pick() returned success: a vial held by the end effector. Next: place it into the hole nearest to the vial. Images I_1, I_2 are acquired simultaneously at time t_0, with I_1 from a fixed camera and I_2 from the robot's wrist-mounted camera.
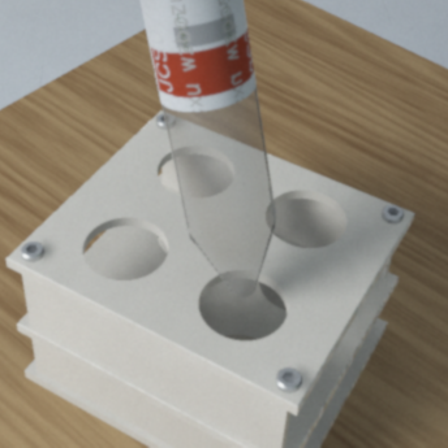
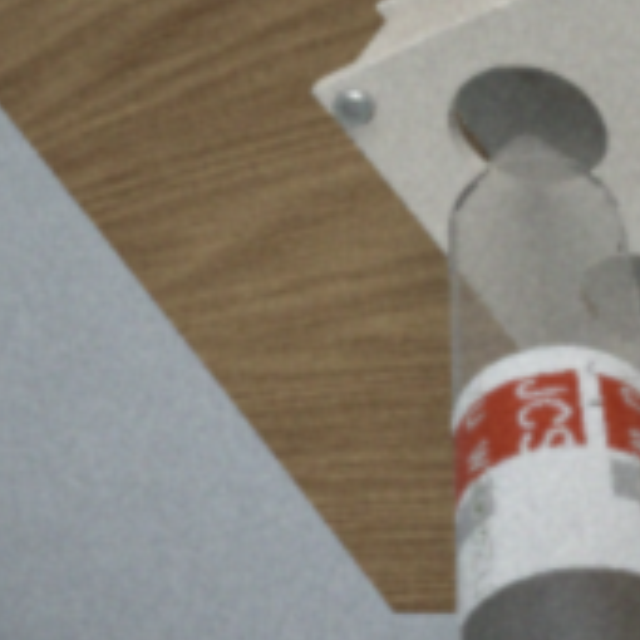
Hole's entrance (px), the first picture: (243, 304)
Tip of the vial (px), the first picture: (244, 290)
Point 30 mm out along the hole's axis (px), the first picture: (249, 230)
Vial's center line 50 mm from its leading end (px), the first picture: (215, 131)
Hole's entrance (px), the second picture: (527, 132)
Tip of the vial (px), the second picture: (525, 150)
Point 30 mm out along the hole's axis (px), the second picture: (471, 244)
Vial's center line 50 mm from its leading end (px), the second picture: (550, 359)
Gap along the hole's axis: 0.45 cm
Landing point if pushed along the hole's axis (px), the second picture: (533, 135)
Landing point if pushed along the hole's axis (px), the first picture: (243, 301)
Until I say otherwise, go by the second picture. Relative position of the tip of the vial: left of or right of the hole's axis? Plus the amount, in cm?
Right, 0.11 cm
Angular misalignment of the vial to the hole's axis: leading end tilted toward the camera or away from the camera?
Away
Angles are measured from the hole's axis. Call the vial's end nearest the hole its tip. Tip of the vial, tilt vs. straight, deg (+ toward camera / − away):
-10°
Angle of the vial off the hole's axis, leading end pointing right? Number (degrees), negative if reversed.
-16
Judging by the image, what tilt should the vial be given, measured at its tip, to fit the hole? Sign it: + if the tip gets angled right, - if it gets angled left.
16°
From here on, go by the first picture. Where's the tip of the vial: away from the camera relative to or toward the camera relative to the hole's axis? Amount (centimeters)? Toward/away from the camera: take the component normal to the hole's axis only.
Away, 0.11 cm
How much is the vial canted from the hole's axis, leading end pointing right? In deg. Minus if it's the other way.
12
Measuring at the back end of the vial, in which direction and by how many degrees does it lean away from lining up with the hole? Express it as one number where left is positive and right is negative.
+12°
